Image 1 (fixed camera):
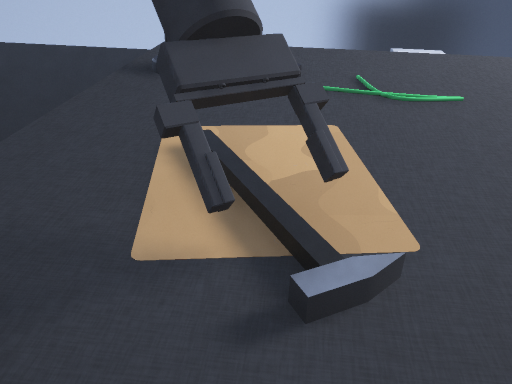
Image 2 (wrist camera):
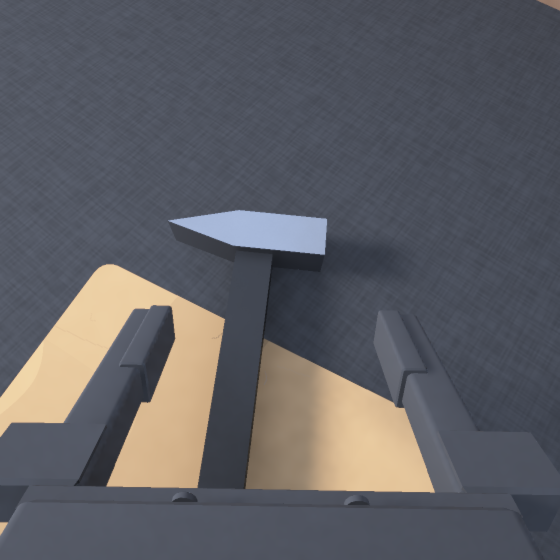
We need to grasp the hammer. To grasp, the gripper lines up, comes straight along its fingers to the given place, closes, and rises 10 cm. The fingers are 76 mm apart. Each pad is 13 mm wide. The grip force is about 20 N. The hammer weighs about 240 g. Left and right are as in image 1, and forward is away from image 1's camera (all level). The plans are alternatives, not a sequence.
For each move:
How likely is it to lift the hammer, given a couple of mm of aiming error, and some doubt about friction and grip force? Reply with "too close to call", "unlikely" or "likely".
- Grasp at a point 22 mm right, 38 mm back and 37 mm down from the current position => likely
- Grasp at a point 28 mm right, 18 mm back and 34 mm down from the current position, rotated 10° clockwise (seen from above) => likely
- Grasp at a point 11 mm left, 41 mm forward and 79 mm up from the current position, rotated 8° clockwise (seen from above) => unlikely
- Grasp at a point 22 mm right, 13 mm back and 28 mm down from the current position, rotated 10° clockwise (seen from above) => too close to call
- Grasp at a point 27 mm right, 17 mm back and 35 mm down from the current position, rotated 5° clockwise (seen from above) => likely
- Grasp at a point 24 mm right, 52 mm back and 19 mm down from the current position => unlikely
